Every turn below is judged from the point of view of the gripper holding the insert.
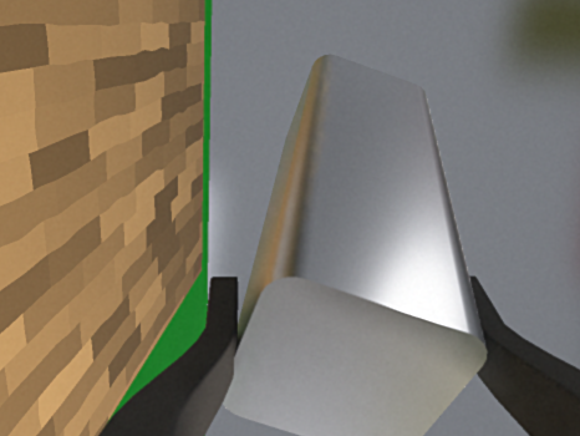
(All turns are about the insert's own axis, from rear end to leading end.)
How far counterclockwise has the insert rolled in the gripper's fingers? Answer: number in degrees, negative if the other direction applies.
-16
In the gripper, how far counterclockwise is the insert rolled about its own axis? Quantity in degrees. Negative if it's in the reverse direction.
-16
